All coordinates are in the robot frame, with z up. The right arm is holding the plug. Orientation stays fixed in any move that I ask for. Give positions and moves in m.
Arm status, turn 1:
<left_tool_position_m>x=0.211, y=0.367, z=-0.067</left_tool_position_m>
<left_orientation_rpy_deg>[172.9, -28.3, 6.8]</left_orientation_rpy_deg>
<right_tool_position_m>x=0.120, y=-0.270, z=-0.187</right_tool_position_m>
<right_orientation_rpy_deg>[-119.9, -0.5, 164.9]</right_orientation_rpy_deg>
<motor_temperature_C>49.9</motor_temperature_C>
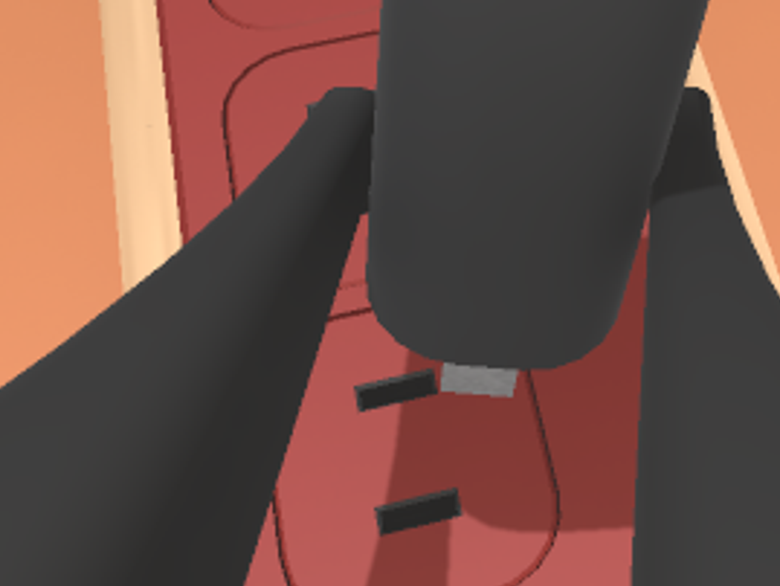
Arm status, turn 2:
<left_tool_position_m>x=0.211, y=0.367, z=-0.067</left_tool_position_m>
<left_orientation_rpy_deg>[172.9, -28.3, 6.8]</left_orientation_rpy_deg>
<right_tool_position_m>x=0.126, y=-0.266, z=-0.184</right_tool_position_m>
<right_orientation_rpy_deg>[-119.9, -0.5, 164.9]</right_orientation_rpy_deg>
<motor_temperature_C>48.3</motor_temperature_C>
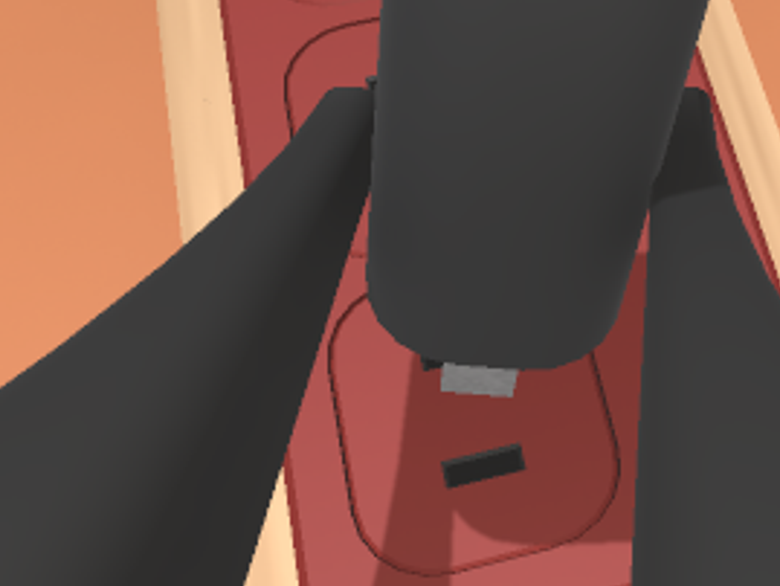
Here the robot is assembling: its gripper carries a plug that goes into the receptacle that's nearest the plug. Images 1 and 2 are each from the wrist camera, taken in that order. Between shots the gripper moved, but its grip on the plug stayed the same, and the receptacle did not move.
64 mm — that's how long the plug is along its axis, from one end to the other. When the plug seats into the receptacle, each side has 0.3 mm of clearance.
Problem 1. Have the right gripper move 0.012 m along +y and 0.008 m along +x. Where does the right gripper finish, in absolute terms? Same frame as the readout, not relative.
x=0.134, y=-0.254, z=-0.184
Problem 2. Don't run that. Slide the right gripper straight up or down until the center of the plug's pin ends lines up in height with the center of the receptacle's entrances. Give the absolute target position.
x=0.126, y=-0.266, z=-0.199
